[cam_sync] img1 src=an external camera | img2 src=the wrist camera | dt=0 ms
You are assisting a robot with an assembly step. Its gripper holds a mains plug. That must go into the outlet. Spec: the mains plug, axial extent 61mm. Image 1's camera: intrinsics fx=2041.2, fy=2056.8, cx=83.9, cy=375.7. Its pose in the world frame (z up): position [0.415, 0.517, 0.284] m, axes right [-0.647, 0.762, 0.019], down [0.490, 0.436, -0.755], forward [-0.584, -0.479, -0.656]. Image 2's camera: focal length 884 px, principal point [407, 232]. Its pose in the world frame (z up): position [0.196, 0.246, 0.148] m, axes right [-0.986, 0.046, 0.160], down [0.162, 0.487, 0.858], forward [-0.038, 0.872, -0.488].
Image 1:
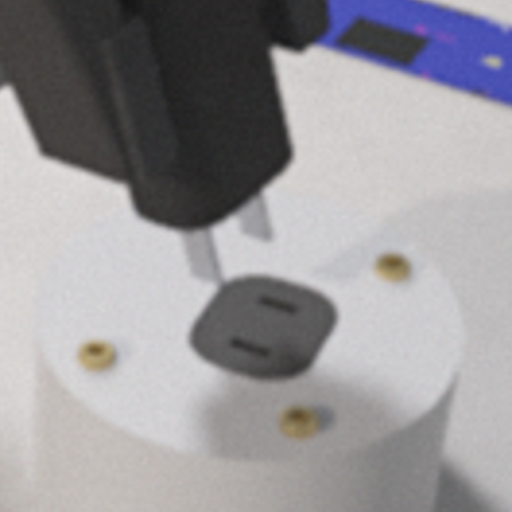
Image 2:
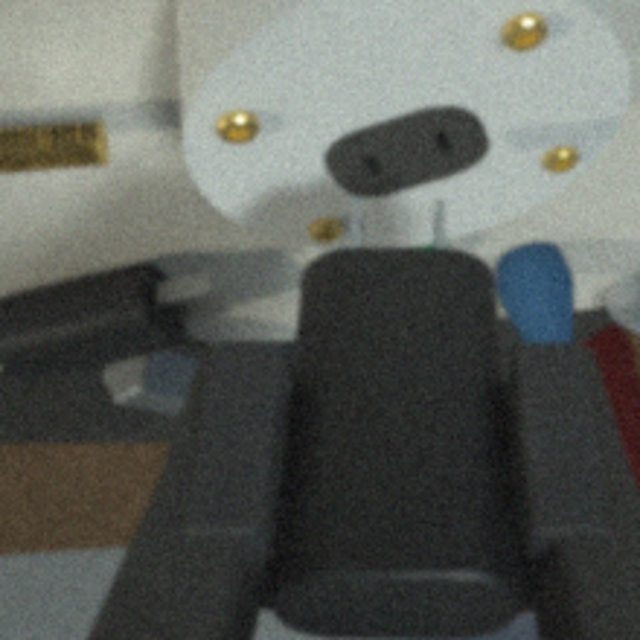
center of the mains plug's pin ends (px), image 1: [233, 259]
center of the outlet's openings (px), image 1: [264, 325]
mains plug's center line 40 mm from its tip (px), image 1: [181, 52]
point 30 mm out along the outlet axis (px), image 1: [278, 180]
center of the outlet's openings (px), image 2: [407, 154]
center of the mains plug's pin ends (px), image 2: [398, 211]
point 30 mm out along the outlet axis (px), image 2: [439, 314]
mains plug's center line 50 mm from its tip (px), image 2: [397, 515]
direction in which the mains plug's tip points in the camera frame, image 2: [0.00, -0.74, 0.67]
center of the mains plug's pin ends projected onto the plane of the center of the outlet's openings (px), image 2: [385, 140]
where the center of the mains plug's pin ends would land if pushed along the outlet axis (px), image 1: [228, 322]
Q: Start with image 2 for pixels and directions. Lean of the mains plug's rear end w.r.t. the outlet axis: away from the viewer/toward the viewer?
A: toward
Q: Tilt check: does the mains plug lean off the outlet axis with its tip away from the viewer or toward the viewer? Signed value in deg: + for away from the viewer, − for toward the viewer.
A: 13
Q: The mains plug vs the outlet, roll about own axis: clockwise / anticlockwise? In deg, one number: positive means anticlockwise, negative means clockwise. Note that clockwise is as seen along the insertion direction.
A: -19
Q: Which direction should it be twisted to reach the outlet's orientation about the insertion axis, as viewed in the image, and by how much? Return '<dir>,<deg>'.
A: counterclockwise,19
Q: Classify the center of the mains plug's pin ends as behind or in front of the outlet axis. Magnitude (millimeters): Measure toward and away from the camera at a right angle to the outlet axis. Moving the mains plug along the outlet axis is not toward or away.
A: in front, 5.2 mm
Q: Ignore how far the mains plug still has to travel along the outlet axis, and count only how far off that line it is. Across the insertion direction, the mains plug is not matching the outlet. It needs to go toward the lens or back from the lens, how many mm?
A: Back from the lens, 5.2 mm.
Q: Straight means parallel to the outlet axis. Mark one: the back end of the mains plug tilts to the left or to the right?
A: left
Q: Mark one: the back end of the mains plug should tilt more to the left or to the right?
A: right
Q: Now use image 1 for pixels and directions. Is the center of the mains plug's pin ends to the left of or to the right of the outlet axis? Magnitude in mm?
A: left, 6.1 mm
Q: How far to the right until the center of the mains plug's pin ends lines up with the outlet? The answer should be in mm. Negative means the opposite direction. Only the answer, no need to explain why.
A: 6.1
